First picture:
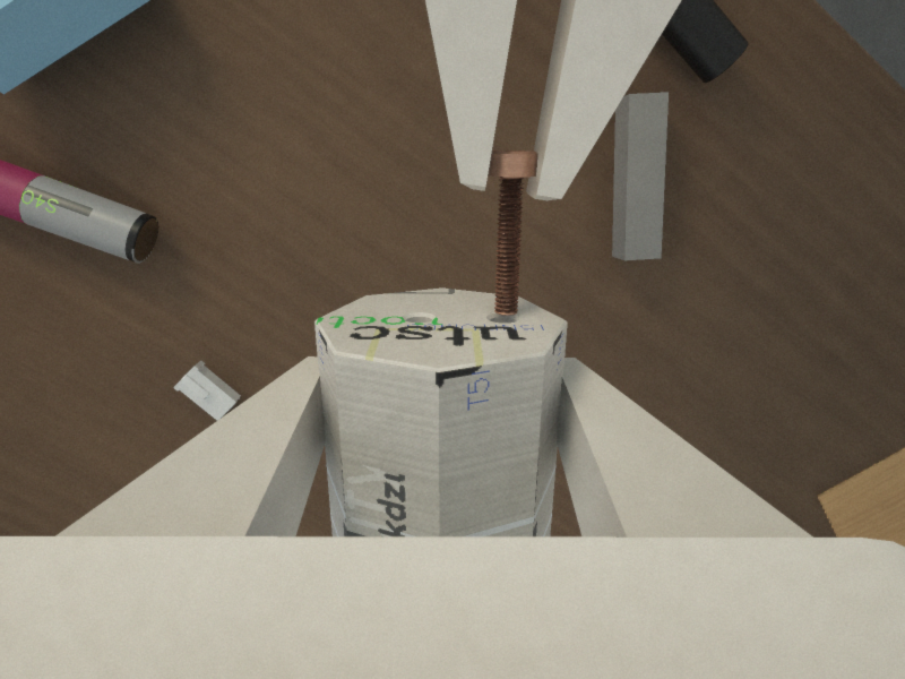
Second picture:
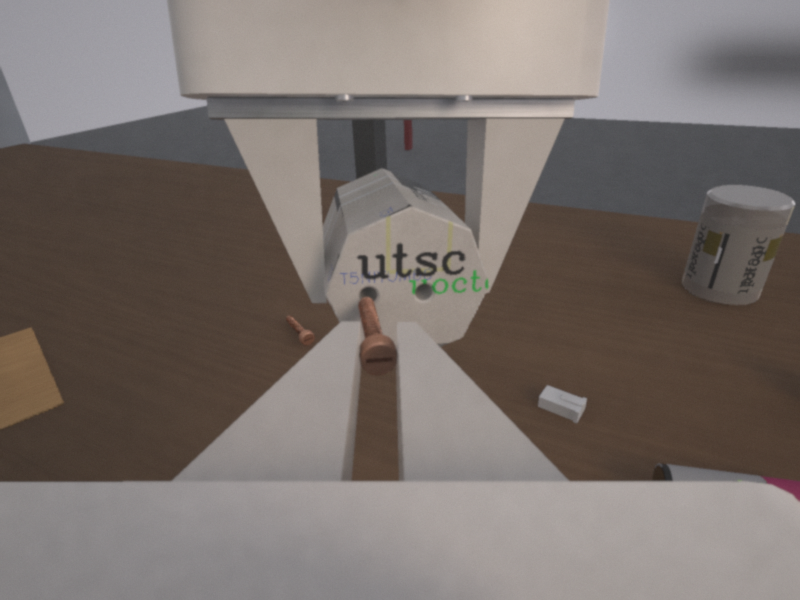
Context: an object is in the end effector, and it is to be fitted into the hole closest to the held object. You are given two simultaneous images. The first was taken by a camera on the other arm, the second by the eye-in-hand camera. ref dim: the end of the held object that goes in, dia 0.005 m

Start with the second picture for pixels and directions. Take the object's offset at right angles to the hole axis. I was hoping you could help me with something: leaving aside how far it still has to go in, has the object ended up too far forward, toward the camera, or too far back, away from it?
back
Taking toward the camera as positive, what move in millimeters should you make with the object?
2.2 mm
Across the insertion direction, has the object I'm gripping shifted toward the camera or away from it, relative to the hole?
It has shifted away from the camera.
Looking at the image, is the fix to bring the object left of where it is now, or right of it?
The fix is to bring it right.
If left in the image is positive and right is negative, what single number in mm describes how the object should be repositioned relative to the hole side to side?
-1.3 mm
